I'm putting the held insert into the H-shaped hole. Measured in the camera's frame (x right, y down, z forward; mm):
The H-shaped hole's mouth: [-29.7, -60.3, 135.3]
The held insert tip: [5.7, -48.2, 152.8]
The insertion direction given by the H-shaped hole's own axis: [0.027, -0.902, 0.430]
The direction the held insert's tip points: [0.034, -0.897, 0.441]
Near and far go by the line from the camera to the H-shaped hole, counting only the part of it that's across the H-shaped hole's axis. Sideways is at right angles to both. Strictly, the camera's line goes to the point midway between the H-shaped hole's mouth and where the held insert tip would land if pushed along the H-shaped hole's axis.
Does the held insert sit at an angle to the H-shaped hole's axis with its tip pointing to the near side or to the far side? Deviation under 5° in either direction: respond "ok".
ok

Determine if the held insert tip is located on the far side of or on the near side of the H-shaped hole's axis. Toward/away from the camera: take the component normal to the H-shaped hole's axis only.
far side

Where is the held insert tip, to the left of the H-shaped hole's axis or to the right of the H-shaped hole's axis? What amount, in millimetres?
right, 38.0 mm

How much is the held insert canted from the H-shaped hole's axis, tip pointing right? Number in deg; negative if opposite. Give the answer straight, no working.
0.5
